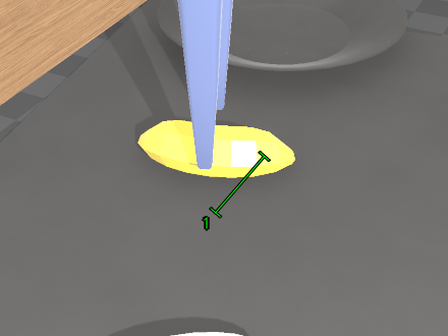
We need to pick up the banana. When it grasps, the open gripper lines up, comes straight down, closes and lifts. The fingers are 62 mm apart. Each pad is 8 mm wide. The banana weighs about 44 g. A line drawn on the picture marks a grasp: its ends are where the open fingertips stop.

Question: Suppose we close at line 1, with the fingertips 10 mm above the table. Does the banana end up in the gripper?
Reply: No.
